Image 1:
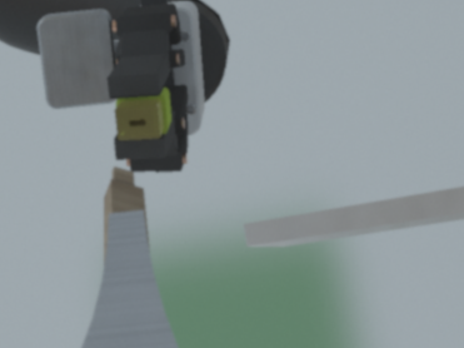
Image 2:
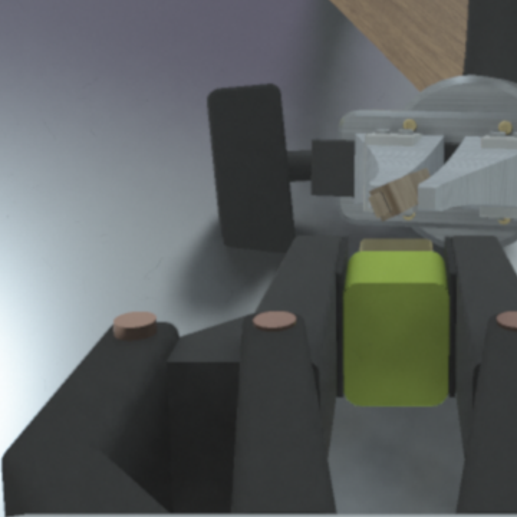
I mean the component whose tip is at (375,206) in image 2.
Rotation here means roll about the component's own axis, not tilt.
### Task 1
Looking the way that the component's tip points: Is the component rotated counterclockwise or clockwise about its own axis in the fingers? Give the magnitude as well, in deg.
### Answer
Clockwise, 26°
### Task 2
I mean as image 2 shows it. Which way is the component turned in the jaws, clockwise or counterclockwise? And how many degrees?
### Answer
Counterclockwise, 26°
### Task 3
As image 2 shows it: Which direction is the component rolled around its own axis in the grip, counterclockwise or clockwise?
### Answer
Counterclockwise
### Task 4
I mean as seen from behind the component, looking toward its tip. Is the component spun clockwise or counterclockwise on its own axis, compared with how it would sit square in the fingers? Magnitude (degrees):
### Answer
Clockwise, 26°
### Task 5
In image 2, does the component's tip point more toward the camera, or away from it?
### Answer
Toward
